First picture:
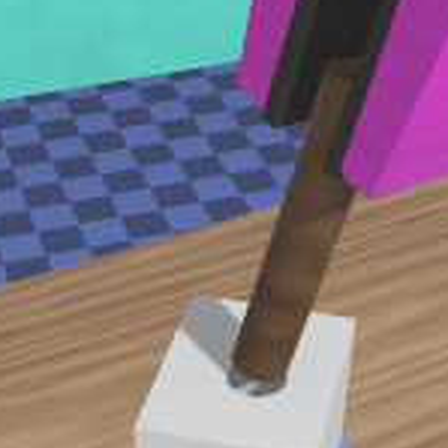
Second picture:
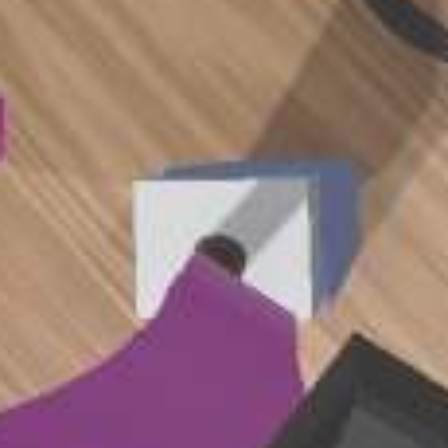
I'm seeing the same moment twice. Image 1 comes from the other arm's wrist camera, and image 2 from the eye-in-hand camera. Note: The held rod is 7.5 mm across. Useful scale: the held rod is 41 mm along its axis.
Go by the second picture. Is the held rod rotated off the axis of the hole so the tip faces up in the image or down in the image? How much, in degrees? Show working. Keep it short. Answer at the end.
Tip at [223, 257]
10 mm back along its center line: [215, 277]
If it were straight, that would be at [213, 262]
The difference has a component of 14.5 px down in the image
At about 6.53 px/mm, that's 14.5 / 6.53 = 2.2 mm
Its back end leans asin(2.2 / 10) = 13° that way, so its tip points up in the image
Final answer: Up, 13 deg
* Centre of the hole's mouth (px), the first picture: [257, 376]
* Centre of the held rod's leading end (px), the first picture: [258, 365]
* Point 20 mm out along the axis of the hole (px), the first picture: [263, 245]
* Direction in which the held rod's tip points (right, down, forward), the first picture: [-0.18, 0.65, 0.74]
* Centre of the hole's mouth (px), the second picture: [216, 257]
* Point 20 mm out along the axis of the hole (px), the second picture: [195, 269]
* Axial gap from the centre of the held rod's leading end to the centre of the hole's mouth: 0.8 mm
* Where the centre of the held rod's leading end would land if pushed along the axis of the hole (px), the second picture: [224, 256]
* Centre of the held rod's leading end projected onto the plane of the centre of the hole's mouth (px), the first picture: [258, 370]
